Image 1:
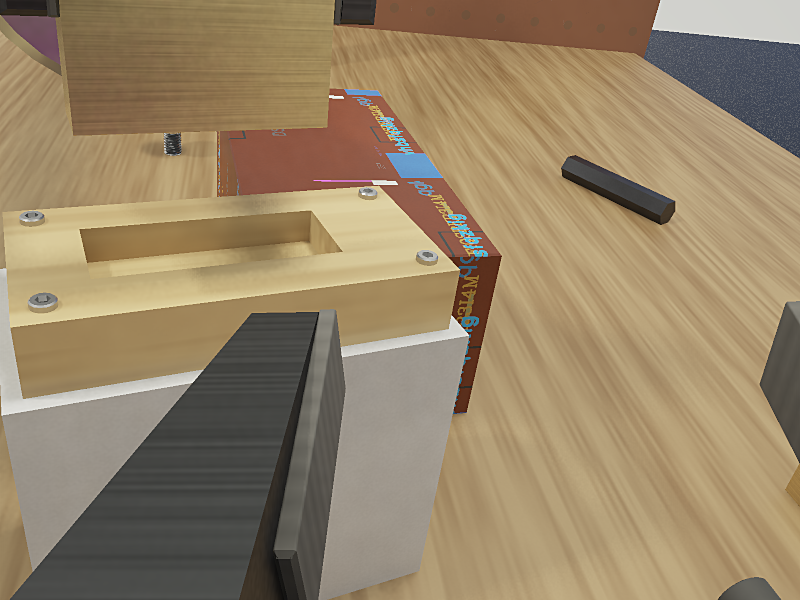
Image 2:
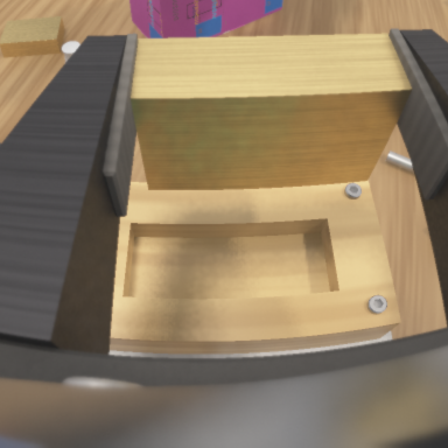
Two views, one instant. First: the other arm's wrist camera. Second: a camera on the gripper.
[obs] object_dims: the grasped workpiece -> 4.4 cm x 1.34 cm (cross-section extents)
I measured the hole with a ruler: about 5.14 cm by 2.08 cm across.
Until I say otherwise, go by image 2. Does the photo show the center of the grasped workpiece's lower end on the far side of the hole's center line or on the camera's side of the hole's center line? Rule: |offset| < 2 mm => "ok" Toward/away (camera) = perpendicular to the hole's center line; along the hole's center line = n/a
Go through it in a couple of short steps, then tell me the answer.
Image 2: leading end at (258, 160), hole at (231, 259)
Image 1: leading end at (200, 120), hole at (213, 240)
Let g be the gap along the axis, d the offset away from image 2's camera, and s the offset to the right in image 2
s ≈ 2.7 mm
In image 2 it looks 20.8 mm out along the axis: 0.4 g + 0.92 d - 0.03 s = 20.8
In image 1 it looks 21.8 mm out along the axis: 0.88 g - 0.47 d - 0.02 s = 21.8
Solving: g = 30.0 mm, d = 9.7 mm
Final answer: far side

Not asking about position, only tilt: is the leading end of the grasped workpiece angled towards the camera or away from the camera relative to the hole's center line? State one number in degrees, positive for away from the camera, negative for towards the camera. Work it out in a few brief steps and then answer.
If it were straight, the grasped workpiece would be seen about 36° from end-on
It's seen about 33° from end-on
Its rear end leans 36 - 33 = 3° towards the camera, so its leading end points away from the camera
Final answer: 3

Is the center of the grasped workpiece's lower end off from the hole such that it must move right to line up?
no
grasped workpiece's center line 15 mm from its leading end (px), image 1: (198, 34)
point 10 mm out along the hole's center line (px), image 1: (213, 198)
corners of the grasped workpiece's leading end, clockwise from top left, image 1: (65, 112), (303, 107), (327, 127), (73, 135)
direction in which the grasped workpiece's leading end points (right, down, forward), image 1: [-0.11, 0.87, 0.48]
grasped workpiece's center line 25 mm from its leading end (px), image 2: (271, 76)
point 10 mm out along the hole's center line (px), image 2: (233, 242)
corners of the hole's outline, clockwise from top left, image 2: (130, 222), (327, 218), (339, 290), (122, 296)
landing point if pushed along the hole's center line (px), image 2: (247, 227)
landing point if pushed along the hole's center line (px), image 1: (202, 263)

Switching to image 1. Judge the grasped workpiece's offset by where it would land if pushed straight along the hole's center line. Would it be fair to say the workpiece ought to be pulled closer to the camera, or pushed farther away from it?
pushed
